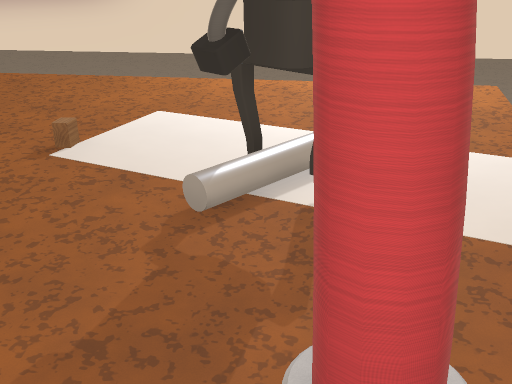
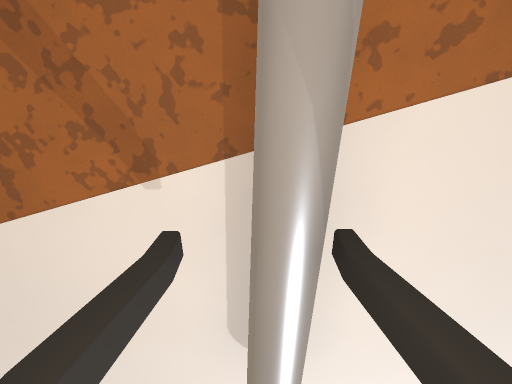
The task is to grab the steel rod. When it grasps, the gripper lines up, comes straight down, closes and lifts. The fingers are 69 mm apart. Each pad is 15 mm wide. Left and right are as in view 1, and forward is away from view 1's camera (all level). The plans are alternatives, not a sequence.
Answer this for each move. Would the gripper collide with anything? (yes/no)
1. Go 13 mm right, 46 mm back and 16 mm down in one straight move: yes
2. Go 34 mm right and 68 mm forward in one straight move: no
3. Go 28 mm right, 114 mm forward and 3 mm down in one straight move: yes
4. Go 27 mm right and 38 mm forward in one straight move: no
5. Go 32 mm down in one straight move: yes
